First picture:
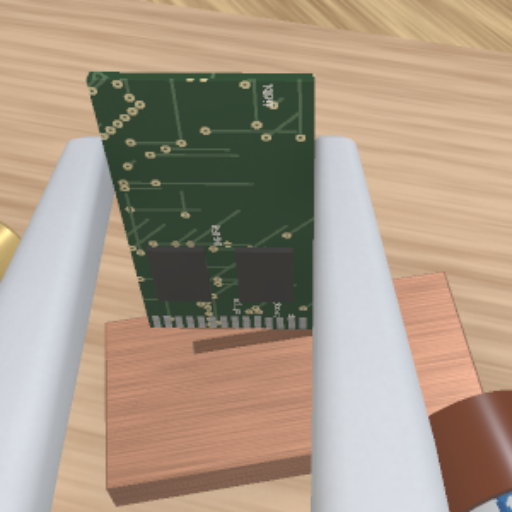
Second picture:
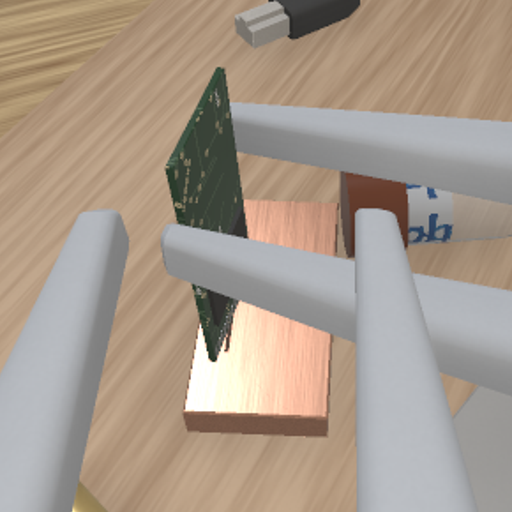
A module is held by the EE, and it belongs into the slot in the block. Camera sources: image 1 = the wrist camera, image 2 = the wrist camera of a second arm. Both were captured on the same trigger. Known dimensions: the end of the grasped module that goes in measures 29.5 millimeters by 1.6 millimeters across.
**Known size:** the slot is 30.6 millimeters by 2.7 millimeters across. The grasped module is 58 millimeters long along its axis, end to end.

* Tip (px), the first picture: (232, 325)
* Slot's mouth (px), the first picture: (275, 335)
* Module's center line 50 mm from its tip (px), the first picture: (206, 122)
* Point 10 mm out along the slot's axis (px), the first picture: (271, 306)
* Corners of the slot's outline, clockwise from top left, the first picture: (192, 341), (354, 316), (357, 328), (193, 354)
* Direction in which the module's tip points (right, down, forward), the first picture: [0.00, 0.67, 0.74]
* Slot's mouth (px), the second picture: (237, 300)
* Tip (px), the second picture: (231, 311)
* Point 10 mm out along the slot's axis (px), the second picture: (234, 275)
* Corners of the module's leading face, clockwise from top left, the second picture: (246, 264), (252, 265), (216, 362), (209, 361)
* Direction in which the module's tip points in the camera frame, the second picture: [0.02, 0.66, 0.75]
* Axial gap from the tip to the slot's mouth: 5.5 mm
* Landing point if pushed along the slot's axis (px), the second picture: (233, 325)
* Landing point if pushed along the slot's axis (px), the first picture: (235, 341)
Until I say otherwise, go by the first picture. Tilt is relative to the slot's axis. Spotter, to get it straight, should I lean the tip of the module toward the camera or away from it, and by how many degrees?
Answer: Away from the camera, 2°
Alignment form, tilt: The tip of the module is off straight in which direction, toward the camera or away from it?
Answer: The tip is off straight by 2° toward the camera.
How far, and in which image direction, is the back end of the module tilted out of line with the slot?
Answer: 2° to the right
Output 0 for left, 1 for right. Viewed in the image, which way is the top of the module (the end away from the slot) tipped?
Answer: 1
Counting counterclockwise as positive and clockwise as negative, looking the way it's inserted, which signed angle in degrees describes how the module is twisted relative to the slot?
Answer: -10°
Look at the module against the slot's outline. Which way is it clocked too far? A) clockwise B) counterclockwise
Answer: A
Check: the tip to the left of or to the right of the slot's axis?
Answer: Left
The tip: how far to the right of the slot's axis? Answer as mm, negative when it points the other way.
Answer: -7.4
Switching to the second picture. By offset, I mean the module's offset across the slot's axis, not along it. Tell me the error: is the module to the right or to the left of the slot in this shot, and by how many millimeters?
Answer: To the left, 1.7 millimeters
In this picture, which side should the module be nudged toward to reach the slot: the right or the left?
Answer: It should be nudged toward the right.
